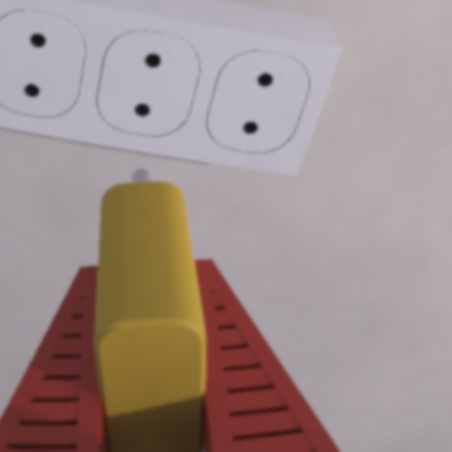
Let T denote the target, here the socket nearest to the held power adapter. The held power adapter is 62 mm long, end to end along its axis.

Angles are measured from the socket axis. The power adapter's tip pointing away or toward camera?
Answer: away
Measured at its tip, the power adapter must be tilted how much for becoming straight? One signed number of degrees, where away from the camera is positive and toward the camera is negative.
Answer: -8°
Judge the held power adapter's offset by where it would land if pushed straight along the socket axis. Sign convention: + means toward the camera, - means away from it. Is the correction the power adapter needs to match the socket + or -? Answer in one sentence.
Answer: The correction is -.
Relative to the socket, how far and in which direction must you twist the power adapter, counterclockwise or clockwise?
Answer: Twist it 13° clockwise.
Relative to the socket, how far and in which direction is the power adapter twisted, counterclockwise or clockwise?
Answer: It's twisted 13° counterclockwise.
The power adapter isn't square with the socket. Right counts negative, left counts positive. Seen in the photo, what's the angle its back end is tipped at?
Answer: -3°
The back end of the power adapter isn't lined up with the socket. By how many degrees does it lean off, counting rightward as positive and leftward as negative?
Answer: +3°
